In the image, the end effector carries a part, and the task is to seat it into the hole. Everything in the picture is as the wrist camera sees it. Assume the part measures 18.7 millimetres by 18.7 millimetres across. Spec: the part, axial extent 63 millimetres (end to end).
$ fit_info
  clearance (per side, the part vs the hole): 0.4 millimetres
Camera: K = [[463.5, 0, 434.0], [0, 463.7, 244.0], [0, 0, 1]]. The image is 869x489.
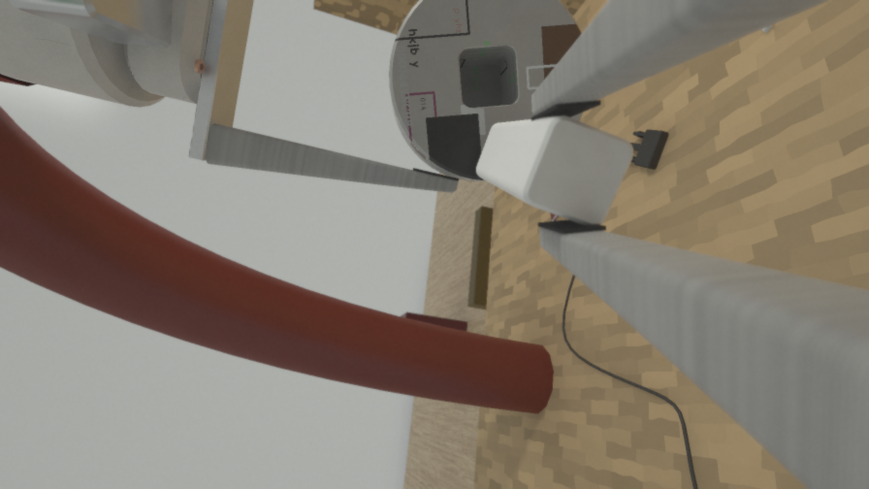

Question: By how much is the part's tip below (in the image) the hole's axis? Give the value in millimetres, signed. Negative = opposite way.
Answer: 28
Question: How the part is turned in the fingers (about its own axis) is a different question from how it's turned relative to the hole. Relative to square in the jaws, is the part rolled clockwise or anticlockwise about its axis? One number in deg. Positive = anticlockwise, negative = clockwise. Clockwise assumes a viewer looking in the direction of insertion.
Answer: -25
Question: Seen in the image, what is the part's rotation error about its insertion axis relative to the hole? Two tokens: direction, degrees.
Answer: clockwise 25
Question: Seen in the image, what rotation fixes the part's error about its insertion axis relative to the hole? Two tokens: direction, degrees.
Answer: anticlockwise 25
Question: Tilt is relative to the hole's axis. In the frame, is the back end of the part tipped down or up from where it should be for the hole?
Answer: down
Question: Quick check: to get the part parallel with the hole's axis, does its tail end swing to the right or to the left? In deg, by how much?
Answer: 0°
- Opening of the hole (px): (489, 76)
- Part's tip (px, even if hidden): (509, 157)
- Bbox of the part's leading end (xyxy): [476, 123, 542, 190]
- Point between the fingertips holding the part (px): (552, 171)
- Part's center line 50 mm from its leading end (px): (558, 168)
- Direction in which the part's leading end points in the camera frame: [-0.07, -0.23, 0.97]
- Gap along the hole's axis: 8 mm
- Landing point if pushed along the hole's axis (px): (504, 158)
